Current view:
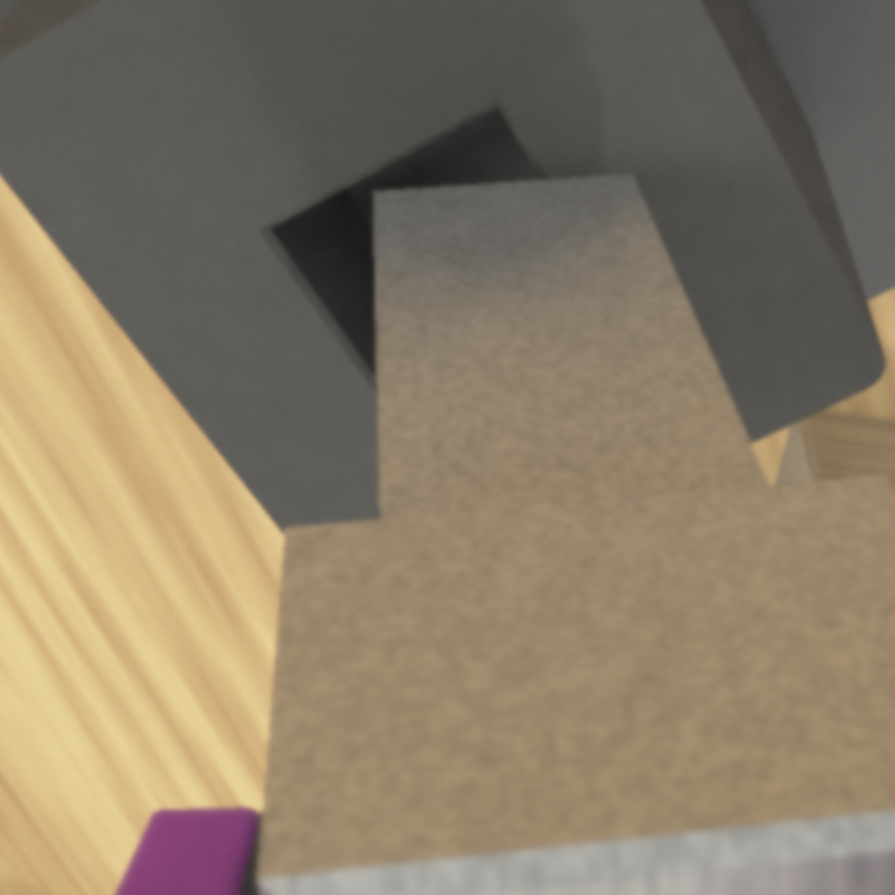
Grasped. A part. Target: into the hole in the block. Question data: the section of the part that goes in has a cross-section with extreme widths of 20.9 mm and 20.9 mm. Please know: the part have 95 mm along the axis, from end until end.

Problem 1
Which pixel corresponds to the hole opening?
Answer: [451, 277]

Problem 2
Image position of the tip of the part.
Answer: [512, 304]

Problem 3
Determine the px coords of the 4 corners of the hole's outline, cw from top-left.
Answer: [268, 231], [497, 109], [626, 321], [409, 429]

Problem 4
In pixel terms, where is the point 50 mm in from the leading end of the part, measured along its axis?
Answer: [571, 597]

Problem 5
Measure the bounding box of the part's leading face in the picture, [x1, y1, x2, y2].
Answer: [373, 173, 640, 429]

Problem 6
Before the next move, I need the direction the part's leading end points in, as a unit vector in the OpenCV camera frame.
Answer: [-0.14, -0.46, 0.88]

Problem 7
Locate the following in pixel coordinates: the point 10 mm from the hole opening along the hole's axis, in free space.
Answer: [447, 331]

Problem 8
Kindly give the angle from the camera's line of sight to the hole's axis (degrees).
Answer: 27°

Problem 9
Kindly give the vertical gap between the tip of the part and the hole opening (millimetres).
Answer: 9.8 mm

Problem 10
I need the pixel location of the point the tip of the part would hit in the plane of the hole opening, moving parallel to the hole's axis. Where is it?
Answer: [512, 253]

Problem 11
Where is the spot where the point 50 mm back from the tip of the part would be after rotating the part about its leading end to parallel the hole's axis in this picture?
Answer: [505, 681]

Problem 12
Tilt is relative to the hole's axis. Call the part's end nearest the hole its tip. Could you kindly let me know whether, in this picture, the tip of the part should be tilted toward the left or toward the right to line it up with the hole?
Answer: The tip should be tilted toward the right.

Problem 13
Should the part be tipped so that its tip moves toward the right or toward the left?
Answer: Its tip should move toward the right.

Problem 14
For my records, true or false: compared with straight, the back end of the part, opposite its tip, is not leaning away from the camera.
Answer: True

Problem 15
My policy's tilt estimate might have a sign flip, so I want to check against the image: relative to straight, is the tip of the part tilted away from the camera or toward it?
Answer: The tip is tilted away from the camera.

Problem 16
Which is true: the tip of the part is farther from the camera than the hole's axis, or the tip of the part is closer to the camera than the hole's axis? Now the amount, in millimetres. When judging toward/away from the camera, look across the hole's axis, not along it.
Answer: closer, 2.7 mm

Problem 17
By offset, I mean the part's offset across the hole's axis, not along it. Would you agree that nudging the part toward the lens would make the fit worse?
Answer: Yes

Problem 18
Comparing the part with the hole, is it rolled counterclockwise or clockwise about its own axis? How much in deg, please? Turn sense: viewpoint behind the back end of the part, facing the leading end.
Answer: clockwise, 27°
